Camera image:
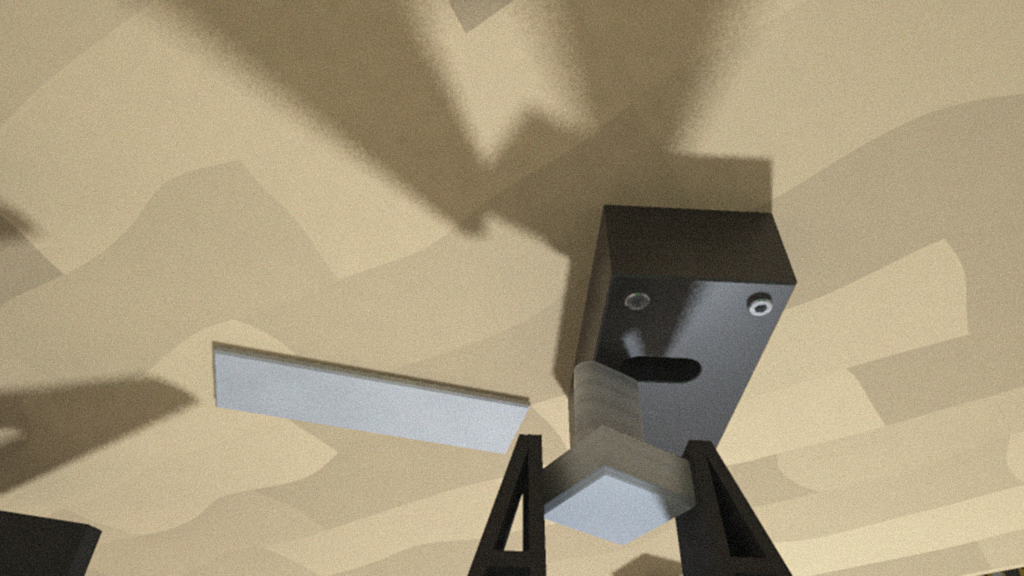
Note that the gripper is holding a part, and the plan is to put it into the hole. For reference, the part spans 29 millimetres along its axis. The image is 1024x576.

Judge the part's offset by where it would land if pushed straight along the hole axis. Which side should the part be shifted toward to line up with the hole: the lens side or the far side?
the far side

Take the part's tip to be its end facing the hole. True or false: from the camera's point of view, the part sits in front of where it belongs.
True

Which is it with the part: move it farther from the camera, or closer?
Move it farther from the camera, 2.9 mm.

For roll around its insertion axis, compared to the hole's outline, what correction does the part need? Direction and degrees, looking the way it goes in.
Counterclockwise 30°

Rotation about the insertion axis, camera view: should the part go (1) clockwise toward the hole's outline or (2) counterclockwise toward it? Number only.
2

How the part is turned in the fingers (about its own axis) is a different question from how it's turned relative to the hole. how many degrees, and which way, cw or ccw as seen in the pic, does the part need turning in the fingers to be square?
30° ccw

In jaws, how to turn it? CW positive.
-30°

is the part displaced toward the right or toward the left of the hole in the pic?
toward the left

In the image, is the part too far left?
Yes
